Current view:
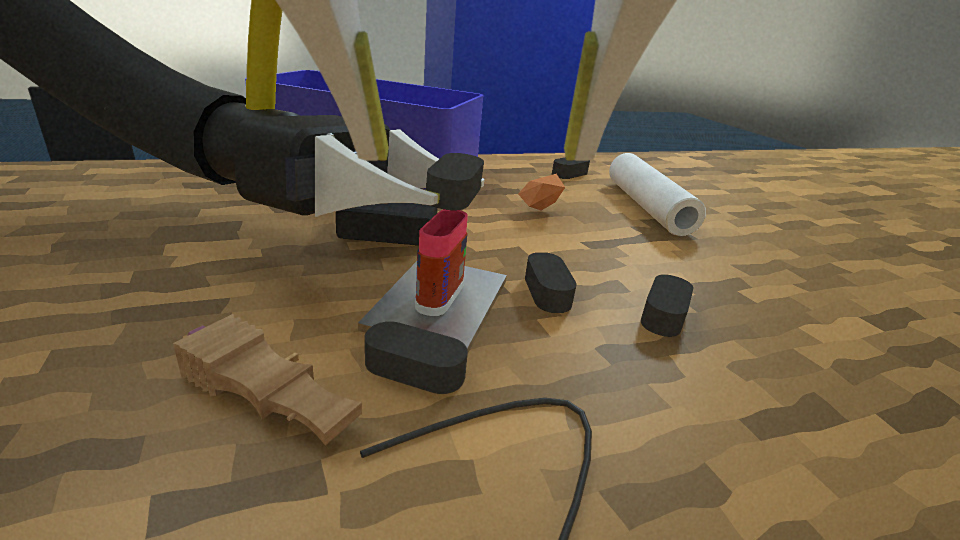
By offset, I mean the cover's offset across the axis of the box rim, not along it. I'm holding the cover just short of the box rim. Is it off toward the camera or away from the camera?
It's off away from the camera.
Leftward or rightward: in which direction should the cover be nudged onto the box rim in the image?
Leftward
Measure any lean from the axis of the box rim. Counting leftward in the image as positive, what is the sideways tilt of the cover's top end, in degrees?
-2°
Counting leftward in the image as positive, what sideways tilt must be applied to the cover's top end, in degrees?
2°
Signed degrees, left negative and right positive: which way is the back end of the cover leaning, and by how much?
+2°
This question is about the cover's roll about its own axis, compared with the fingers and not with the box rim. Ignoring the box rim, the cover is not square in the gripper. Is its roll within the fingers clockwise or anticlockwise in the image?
Anticlockwise
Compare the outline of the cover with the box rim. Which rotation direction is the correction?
Clockwise
